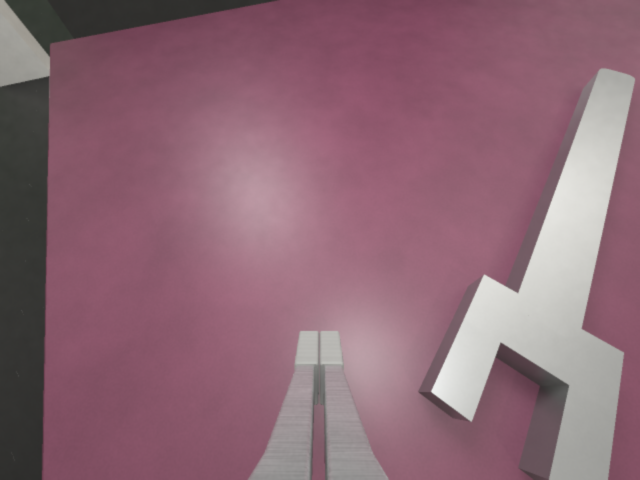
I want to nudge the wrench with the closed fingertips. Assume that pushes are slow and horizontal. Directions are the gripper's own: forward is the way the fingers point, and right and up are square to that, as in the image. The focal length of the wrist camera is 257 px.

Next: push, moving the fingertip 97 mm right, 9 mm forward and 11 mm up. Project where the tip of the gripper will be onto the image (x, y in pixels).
(554, 313)

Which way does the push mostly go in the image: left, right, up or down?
right

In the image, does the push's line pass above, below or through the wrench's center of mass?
Below it

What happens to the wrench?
It slides, and turns counterclockwise by about 15° (seen from above).

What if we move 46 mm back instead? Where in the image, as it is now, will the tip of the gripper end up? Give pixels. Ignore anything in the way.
(318, 475)

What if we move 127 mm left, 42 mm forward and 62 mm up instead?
(70, 187)
